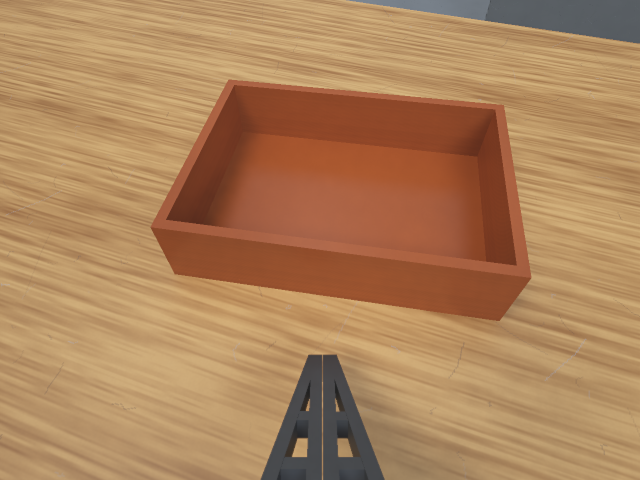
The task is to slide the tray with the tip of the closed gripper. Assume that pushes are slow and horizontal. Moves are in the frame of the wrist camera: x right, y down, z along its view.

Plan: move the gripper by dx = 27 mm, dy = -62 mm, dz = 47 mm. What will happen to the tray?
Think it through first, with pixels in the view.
The push goes from (322, 360) to (386, 178).
In the view, it goes mostly up.
The center of mass is at (346, 193). Projected to the push's height, it's at (347, 179).
The push's line passes right of the center of mass.
Pushing up, right of the center of mass, turns it counterclockwise.
Answer: It slides, and turns counterclockwise by about 25° (seen from above).
